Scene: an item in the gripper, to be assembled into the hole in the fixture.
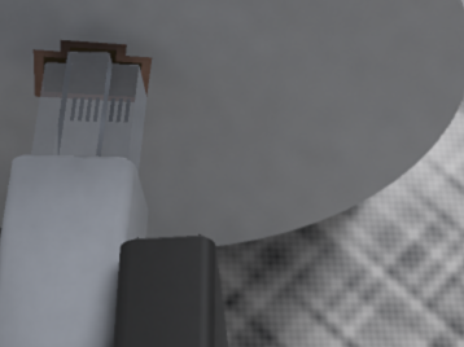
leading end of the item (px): (97, 79)
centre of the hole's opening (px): (92, 77)
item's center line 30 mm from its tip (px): (68, 296)
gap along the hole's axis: 2.7 mm
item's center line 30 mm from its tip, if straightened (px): (98, 296)
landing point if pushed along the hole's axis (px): (97, 61)
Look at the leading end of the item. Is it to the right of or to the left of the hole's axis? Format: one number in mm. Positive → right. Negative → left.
0.7
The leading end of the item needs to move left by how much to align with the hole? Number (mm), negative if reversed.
0.7
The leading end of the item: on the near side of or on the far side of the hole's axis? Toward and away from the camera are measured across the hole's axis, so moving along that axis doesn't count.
near side
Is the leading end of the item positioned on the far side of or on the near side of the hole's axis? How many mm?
near side, 3.3 mm
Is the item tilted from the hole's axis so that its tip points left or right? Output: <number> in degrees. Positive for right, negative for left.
6
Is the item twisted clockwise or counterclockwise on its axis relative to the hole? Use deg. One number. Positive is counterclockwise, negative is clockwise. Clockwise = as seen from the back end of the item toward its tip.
13
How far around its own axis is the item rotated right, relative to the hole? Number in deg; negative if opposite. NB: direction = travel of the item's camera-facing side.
-13
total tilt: 6 degrees
